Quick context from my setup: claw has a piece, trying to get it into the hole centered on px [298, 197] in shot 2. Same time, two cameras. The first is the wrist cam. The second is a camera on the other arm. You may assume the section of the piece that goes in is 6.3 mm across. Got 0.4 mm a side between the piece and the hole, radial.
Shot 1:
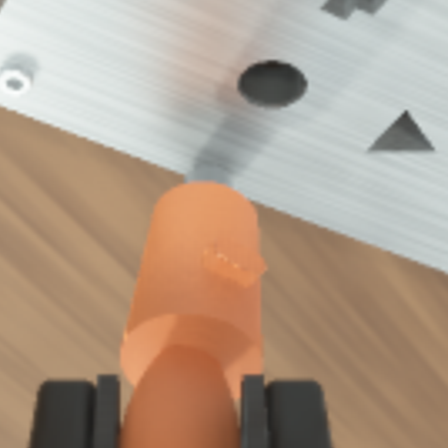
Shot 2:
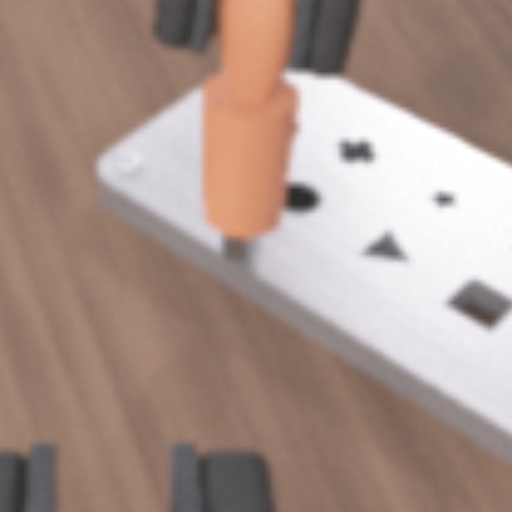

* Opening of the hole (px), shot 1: (272, 84)
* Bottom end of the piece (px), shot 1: (209, 183)
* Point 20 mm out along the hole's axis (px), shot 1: (271, 227)
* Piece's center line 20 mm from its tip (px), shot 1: (197, 303)
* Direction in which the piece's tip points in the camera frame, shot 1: [0.08, -0.61, 0.79]
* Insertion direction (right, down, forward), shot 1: [0.05, -0.73, 0.68]
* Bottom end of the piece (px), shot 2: (239, 251)
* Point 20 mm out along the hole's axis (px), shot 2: (309, 103)
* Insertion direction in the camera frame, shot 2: [-0.01, 0.78, 0.62]
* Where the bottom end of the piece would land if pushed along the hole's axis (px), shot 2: (239, 256)
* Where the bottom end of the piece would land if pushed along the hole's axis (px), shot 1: (209, 176)
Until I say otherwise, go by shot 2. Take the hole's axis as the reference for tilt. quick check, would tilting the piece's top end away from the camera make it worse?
yes
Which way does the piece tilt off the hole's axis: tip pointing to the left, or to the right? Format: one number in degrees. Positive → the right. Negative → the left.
0.9
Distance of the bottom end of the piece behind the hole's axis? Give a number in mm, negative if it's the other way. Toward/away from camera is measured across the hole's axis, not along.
-15.6
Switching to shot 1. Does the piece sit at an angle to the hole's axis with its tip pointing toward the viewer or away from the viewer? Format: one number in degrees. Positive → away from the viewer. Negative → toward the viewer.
9.5
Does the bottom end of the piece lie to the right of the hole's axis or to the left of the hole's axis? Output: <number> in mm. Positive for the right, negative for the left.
-7.0
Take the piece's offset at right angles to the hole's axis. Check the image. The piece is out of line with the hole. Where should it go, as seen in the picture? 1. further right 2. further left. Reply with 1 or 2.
1
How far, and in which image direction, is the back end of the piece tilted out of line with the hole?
1.8° to the left
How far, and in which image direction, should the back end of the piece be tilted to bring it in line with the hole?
1.8° to the right
